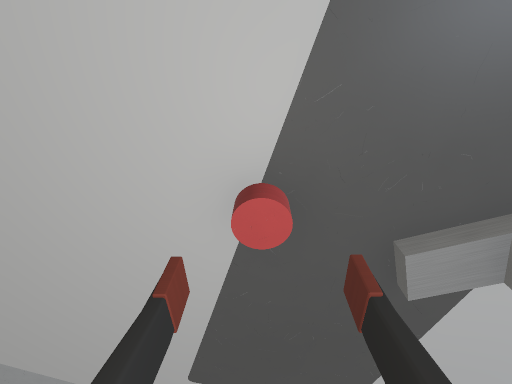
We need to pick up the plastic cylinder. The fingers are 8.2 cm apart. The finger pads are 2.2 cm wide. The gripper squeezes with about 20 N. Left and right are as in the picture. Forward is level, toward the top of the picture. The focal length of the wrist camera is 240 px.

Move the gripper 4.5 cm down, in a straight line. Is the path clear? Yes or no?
Yes

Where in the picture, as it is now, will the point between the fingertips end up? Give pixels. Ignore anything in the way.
(264, 224)

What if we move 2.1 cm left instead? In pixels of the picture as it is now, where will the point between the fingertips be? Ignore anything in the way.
(224, 273)

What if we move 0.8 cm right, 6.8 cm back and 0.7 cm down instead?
(275, 341)

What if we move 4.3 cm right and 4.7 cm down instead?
(327, 223)

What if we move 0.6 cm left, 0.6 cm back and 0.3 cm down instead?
(253, 277)
